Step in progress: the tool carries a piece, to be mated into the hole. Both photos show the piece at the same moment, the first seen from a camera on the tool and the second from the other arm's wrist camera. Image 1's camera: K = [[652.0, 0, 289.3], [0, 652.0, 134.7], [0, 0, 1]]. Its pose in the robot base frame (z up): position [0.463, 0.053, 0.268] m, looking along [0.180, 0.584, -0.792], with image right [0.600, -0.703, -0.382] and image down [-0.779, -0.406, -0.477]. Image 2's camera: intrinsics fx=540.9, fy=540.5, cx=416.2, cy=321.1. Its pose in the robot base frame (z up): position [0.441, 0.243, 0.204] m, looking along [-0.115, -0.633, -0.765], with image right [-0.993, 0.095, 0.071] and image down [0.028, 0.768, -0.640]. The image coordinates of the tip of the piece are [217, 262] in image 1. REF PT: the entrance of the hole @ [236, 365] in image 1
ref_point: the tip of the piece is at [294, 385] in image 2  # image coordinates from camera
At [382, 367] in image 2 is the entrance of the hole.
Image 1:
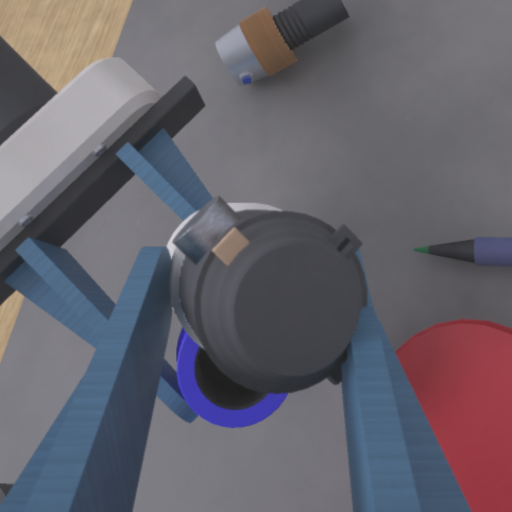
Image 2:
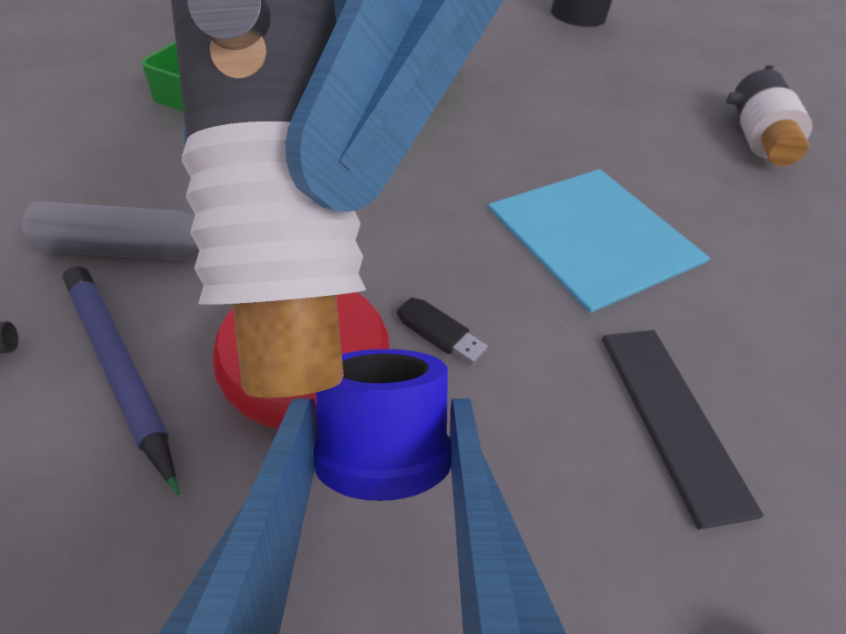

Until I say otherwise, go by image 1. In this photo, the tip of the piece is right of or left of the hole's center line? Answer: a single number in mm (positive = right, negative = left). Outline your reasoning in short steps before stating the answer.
Tip at [217, 262], hole at [236, 365]
Gap along the axis ≈ 4.6 mm
Pushed straight in, it lands at [217, 261]
Its miss has a component of 20.9 px left
Scale that way ≈ 3.17 px/mm
Offset = 20.9 / 3.17 = 6.6 mm
Answer: -6.6
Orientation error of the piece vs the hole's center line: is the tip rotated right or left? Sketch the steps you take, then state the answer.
Tip at [217, 262]
50 mm back along its center line: [248, 280]
If it were straight, that would be at [218, 273]
The difference has a component of 30.5 px right
At about 4.21 px/mm, that's 30.5 / 4.21 = 7.2 mm
Its back end leans asin(7.2 / 50) = 8° that way, so its tip points left
Answer: Left
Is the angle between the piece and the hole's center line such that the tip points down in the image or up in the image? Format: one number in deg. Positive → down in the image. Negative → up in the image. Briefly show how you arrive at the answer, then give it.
Tip at [217, 262]
50 mm back along its center line: [248, 280]
If it were straight, that would be at [218, 273]
The difference has a component of 7.8 px down in the image
At about 4.28 px/mm, that's 7.8 / 4.28 = 1.8 mm
Its back end leans asin(1.8 / 50) = 2° that way, so its tip points up in the image
Answer: -2
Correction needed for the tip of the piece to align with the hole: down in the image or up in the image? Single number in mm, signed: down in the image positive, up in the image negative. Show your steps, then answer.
Tip at [217, 262], hole at [236, 365]
Gap along the axis ≈ 4.6 mm
Pushed straight in, it lands at [217, 261]
Its miss has a component of 104.8 px up in the image
Scale that way ≈ 3.25 px/mm
Offset = 104.8 / 3.25 = 32.2 mm
Answer: 32.2
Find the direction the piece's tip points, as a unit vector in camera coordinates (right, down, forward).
[-0.26, 0.10, 0.96]
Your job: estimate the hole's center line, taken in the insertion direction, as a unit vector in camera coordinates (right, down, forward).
[-0.11, 0.14, 0.98]
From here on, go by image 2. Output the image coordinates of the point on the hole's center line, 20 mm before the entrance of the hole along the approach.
[381, 297]
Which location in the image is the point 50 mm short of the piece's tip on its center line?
[272, 165]
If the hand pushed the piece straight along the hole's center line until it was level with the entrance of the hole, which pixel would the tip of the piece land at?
[295, 404]
